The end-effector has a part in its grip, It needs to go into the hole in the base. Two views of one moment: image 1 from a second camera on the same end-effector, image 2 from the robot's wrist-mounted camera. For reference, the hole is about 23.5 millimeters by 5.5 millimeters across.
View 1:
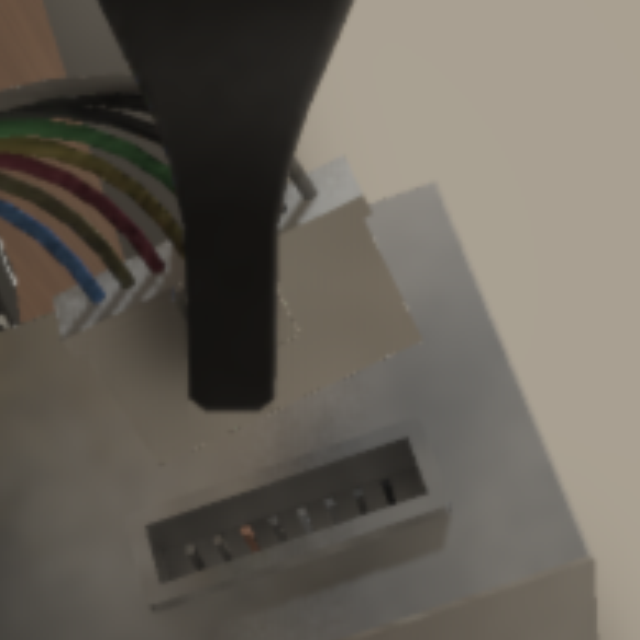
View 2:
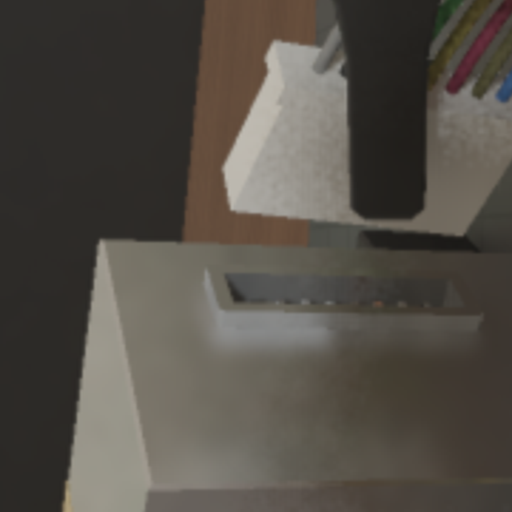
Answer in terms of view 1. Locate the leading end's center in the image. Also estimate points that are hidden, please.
(284, 386)
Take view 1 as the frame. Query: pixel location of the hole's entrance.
(284, 509)
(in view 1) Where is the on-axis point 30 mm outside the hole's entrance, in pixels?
(212, 348)
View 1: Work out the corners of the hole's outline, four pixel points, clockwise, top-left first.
(144, 525), (407, 436), (428, 493), (160, 584)
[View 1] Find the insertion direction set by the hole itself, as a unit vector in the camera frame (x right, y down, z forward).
[0.19, 0.48, 0.86]
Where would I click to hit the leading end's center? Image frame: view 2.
(344, 205)
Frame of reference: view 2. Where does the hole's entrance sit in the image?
(345, 290)
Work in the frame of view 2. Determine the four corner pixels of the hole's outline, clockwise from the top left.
(223, 272), (449, 278), (465, 307), (233, 302)
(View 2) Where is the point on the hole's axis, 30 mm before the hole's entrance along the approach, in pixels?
(403, 5)
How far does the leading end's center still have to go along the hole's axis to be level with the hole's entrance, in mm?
11.9 mm
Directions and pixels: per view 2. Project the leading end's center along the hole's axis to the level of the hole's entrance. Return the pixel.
(322, 316)
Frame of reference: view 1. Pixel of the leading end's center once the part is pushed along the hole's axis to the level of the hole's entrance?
(307, 446)
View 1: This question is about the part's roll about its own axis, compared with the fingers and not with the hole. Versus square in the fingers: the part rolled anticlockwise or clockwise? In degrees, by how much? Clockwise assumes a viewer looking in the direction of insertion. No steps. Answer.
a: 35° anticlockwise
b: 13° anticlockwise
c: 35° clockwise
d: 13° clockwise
b
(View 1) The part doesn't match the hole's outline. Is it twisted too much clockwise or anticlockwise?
anticlockwise
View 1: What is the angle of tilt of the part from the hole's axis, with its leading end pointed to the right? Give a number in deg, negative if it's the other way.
+6
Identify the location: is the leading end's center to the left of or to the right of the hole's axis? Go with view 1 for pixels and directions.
right
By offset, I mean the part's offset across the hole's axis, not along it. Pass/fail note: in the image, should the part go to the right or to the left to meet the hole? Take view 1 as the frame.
To the left
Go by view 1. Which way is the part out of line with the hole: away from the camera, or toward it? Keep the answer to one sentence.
It is out of line away from the camera.
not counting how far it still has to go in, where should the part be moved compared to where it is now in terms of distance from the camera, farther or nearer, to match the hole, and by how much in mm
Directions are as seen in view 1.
nearer, 4.6 mm
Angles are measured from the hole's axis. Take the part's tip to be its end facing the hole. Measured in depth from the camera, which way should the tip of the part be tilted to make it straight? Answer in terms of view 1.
Away from the camera
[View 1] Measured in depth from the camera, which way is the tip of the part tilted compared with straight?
Toward the camera
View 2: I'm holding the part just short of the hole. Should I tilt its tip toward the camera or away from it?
Toward the camera.
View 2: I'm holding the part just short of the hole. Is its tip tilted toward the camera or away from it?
Away from the camera.
